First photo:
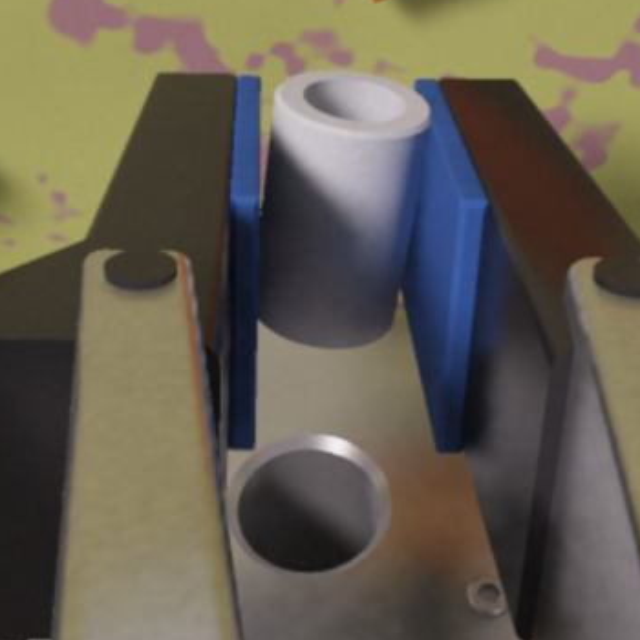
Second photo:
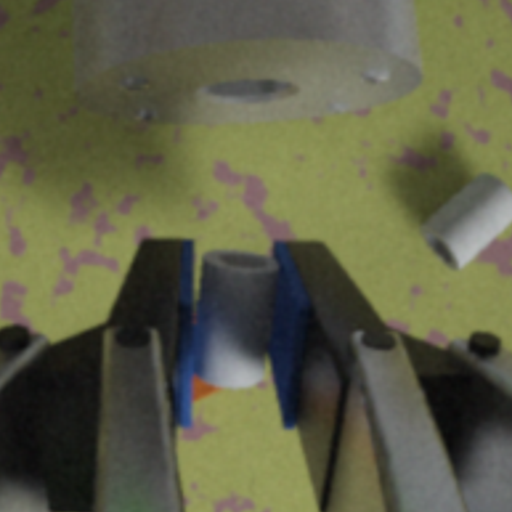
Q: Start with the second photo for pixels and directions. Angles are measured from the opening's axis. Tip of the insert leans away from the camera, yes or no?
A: No
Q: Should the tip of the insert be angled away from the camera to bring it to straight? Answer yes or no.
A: yes
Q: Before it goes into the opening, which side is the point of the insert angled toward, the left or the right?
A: It's angled toward the right.
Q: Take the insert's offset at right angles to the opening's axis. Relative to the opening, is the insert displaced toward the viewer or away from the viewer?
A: Away from the viewer
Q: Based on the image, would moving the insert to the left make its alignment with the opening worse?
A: Yes
